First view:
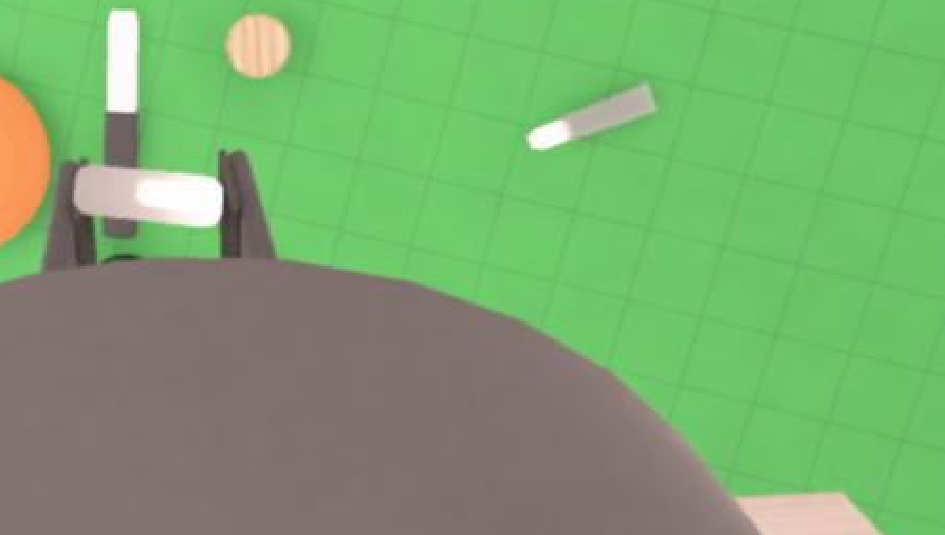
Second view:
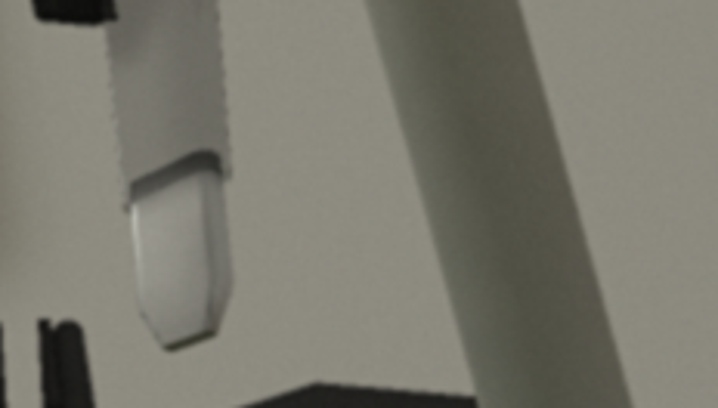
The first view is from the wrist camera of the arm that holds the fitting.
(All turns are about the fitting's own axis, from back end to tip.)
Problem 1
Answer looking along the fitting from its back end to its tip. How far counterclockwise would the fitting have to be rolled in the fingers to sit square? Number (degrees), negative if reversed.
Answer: 9.3
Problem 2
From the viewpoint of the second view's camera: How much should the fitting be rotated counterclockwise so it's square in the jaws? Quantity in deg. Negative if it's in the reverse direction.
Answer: -9.3
